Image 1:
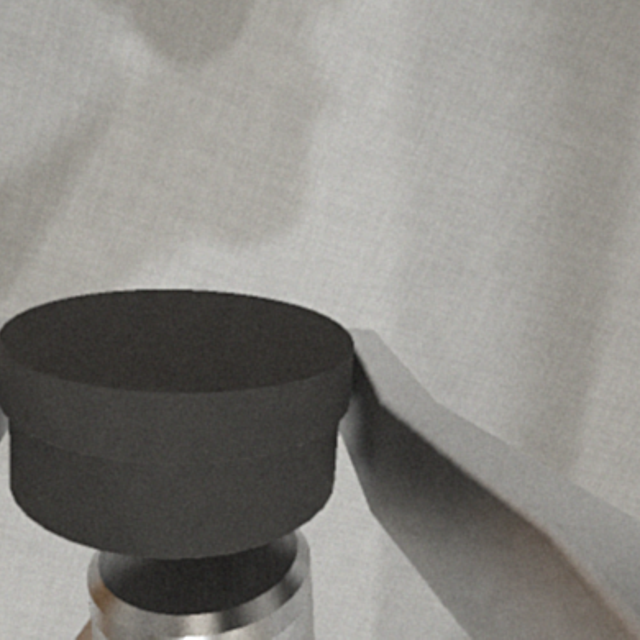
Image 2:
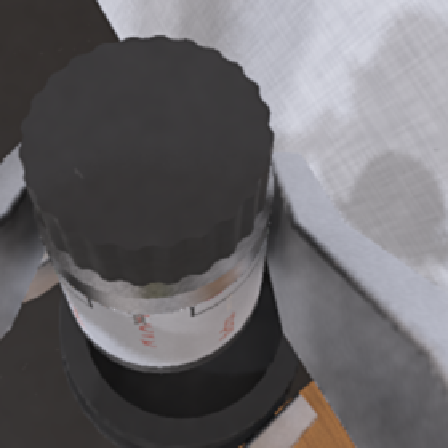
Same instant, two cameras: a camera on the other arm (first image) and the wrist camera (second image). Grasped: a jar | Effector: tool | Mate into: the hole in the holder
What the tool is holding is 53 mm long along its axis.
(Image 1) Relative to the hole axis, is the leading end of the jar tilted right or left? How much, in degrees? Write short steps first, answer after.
Leading end at (198, 547)
10 mm back along its center line: (202, 599)
If it were straight, that would be at (196, 600)
The difference has a component of 6.3 px right
At about 5.87 px/mm, that's 6.3 / 5.87 = 1.1 mm
Its back end leans asin(1.1 / 10) = 6° that way, so its leading end points left
So: Left, 6°

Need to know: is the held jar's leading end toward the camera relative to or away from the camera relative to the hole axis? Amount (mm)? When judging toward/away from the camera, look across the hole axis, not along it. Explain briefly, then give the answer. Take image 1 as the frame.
Image 1: leading end at (198, 547), hole at (175, 466)
Image 2: leading end at (166, 276), hole at (184, 306)
Let g be the gap along the axis, d the offset away from image 1's camera, and s the offset to the right in image 1
s ≈ 4.3 mm
In image 1 it looks 13.0 mm out along the axis: 0.89 g - 0.45 d + 0.01 s = 13.0
In image 2 it looks 5.4 mm out along the axis: 0.25 g + 0.66 d + 0.71 s = 5.4
Solving: g = 13.7 mm, d = -1.6 mm
So: Toward, 1.6 mm
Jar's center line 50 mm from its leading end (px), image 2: (148, 140)
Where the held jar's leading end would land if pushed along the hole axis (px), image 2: (166, 295)
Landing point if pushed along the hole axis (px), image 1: (201, 470)
